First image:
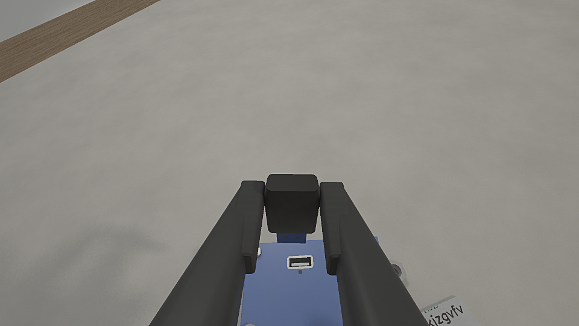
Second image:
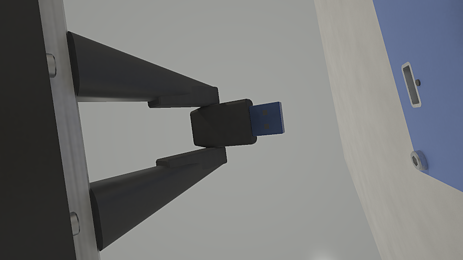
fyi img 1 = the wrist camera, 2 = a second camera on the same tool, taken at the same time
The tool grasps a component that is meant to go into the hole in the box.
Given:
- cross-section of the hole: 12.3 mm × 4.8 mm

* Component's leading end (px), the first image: (291, 238)
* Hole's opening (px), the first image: (300, 262)
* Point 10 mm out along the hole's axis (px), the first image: (298, 256)
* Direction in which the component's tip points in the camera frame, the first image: [-0.01, 0.67, 0.75]
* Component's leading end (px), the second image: (282, 117)
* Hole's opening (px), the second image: (411, 85)
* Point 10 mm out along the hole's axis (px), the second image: (374, 94)
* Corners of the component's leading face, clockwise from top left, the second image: (278, 101), (281, 101), (285, 132), (282, 133)
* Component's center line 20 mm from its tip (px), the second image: (234, 123)
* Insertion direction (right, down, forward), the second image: [0.90, -0.23, -0.37]
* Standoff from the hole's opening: 41 mm
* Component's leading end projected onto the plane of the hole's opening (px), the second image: (415, 84)
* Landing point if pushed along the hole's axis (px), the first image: (300, 267)
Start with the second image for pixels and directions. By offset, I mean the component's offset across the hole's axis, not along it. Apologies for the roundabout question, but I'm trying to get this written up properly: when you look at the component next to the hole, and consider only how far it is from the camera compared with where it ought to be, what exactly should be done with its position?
Move it farther from the camera
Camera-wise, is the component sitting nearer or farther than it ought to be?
nearer
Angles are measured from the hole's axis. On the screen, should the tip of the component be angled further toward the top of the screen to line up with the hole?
Yes
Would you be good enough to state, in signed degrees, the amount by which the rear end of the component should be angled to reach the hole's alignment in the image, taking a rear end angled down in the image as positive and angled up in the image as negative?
+7°
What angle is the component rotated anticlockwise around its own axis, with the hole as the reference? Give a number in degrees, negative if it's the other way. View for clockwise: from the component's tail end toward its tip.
-2
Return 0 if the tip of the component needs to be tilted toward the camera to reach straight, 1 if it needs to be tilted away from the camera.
1
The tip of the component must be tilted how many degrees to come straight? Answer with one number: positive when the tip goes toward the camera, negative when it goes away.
-3°
